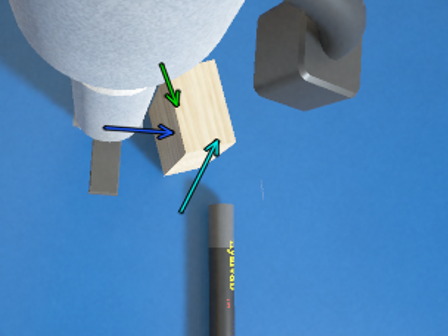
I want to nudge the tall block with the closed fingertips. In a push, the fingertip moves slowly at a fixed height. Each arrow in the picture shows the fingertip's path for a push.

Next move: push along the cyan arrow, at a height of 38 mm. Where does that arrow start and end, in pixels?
From (181, 211) to (216, 141)

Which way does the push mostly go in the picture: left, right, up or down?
up

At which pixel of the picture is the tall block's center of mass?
(186, 124)

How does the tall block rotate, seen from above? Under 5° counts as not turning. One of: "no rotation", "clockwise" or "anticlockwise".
anticlockwise
